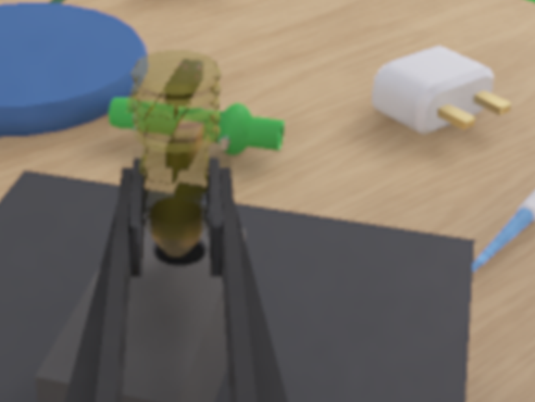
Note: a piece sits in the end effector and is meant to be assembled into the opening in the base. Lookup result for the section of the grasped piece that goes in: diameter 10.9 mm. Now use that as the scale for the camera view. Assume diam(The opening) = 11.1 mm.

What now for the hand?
Move the piece 0.8 mm right and 4.3 mm away from the camera. Then push it straight in.
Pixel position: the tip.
[176, 249]
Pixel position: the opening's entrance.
[179, 249]
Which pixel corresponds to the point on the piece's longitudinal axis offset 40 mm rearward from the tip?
[176, 81]
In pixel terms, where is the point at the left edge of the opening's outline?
[154, 249]
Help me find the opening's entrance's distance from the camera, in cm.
21.7 cm
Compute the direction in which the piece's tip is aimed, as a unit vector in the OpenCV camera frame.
[0.00, 0.85, 0.53]
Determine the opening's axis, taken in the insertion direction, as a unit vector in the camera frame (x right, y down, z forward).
[0.00, 0.85, 0.53]
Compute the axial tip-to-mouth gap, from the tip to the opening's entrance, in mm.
3.0 mm
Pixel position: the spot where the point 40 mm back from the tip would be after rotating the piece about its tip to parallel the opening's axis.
[176, 81]
